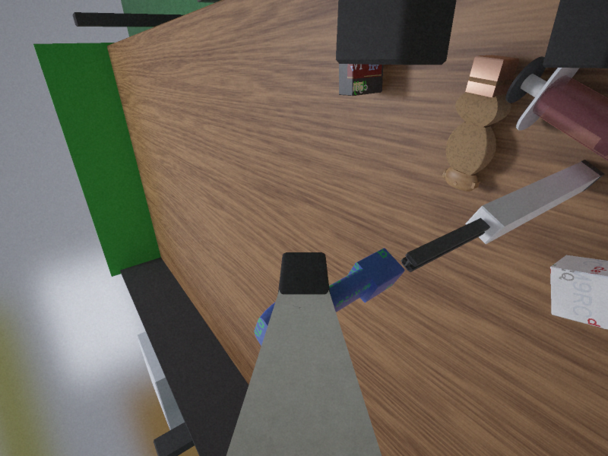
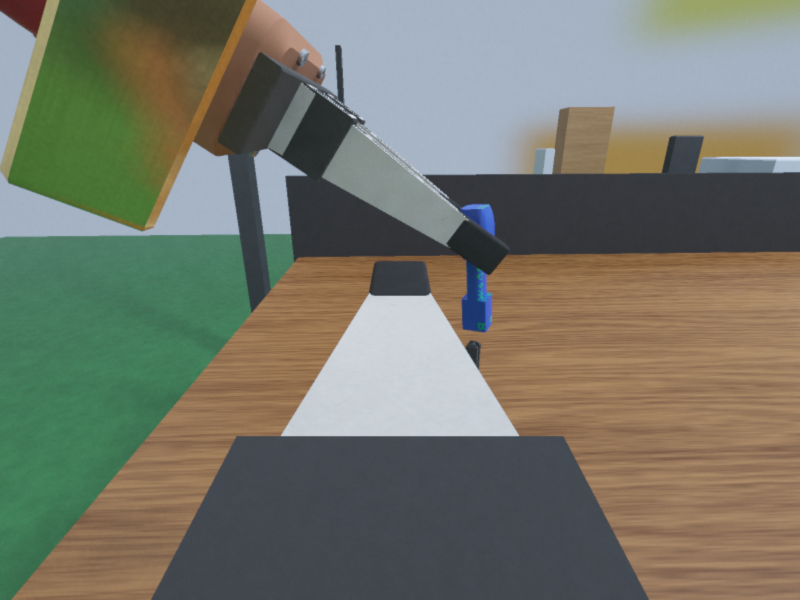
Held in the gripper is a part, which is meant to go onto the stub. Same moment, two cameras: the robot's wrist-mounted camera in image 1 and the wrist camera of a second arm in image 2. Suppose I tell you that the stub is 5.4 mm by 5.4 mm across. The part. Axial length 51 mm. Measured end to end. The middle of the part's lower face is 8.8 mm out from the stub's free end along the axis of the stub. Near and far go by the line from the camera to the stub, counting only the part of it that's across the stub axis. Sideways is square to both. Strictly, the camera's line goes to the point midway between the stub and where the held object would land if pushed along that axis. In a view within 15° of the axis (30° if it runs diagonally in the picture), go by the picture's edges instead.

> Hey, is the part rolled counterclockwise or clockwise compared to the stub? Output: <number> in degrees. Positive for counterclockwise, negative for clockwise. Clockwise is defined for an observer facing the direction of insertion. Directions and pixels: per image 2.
1
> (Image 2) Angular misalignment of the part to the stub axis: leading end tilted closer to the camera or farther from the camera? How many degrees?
1° farther
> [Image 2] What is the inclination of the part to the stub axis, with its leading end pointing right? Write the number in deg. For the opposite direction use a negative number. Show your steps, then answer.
Leading end at [477, 326]
50 mm back along its center line: [475, 209]
If it were straight, that would be at [485, 209]
The difference has a component of 10.2 px left
At about 2.62 px/mm, that's 10.2 / 2.62 = 3.9 mm
Its rear end leans asin(3.9 / 50) = 4° that way, so its leading end points right
=> 4
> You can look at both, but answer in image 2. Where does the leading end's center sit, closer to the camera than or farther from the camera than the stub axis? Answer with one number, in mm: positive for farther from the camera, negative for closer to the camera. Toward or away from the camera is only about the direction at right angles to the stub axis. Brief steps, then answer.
Image 2: leading end at [477, 326], stub at [473, 342]
Image 1: leading end at [388, 266], stub at [406, 263]
Let g be the gap along the axis, d the offset away from image 2's camera, and s the offset to the right in image 2
s ≈ 1.2 mm
In image 2 it looks 7.2 mm out along the axis: 0.89 g + 0.45 d = 7.2
In image 1 it looks -1.8 mm across the axis (down is positive): 0.54 d - 0.84 s = -1.8
Solving: g = 8.8 mm, d = -1.5 mm
=> -1.5
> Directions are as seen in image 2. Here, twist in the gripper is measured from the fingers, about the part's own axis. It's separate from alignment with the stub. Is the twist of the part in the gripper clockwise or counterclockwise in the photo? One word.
clockwise
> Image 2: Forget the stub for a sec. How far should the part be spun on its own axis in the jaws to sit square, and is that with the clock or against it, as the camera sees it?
28 degrees against the clock
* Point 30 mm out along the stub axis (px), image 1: [343, 295]
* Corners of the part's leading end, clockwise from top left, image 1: [384, 246], [406, 269], [391, 286], [372, 264]
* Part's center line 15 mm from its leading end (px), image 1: [358, 284]
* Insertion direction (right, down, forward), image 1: [0.82, -0.28, 0.50]
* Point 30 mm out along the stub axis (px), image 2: [477, 278]
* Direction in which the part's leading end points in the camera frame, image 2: [0.09, 0.93, 0.36]
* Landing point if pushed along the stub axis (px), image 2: [476, 344]
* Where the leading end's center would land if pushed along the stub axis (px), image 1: [405, 258]
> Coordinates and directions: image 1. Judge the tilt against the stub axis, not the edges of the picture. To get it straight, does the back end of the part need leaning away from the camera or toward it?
Away from the camera
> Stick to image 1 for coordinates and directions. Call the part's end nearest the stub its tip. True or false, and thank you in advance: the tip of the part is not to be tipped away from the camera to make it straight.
True
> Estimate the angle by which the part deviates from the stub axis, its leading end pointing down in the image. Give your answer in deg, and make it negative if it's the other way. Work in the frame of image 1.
-3
